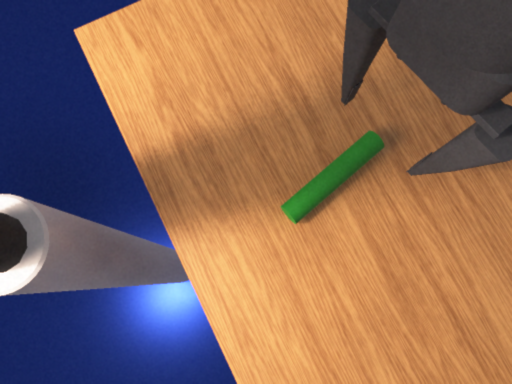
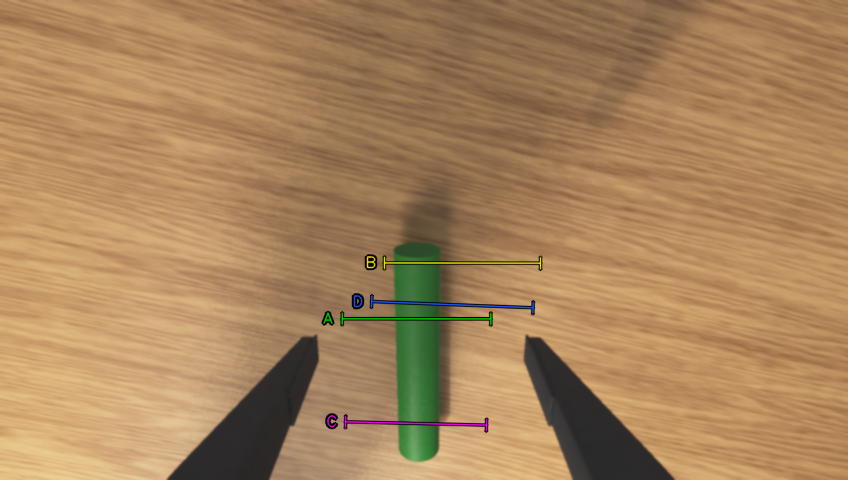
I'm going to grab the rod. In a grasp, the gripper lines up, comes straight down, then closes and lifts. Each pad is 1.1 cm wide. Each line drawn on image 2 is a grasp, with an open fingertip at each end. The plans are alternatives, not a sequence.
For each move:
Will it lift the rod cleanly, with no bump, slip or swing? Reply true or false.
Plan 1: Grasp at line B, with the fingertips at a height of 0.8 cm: true
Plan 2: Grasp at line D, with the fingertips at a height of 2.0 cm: false
